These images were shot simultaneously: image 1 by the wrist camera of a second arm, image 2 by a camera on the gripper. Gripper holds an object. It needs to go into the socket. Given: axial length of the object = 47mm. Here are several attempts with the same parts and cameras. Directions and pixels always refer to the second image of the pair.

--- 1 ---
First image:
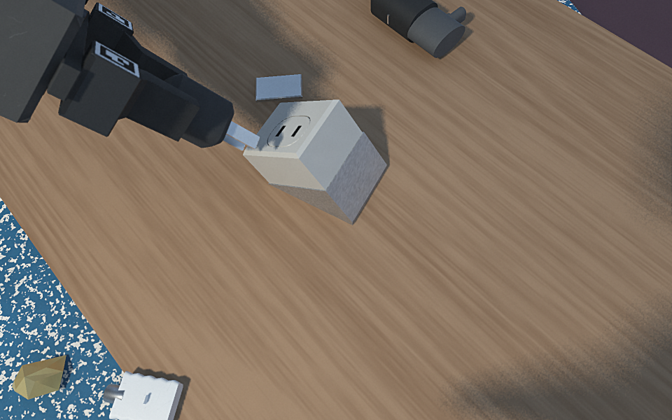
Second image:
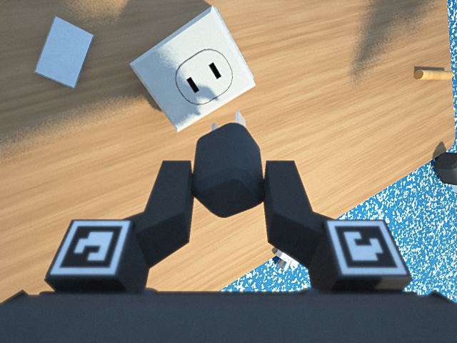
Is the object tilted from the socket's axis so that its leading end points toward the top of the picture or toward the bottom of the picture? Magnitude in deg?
18.1 deg up
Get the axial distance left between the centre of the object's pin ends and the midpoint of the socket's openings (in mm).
13.1

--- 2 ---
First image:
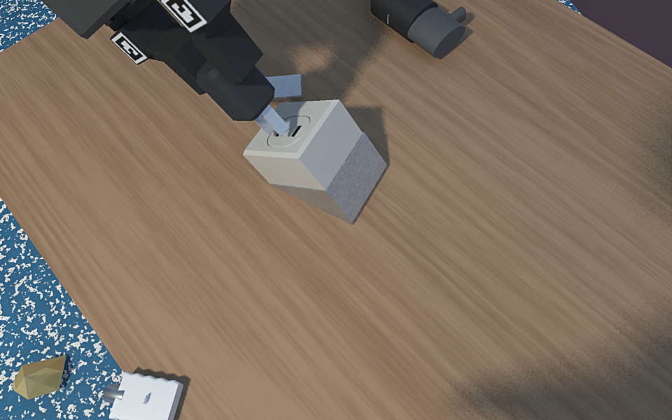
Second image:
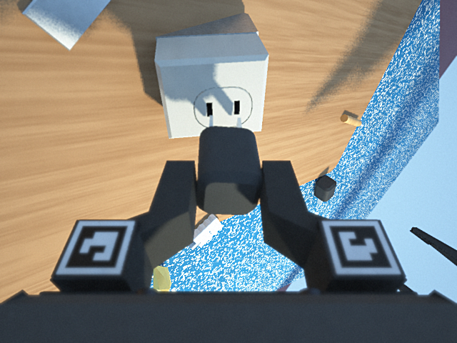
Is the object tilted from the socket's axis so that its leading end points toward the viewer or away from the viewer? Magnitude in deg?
0.9 deg away
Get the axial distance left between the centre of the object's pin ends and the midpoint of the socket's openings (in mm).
4.1
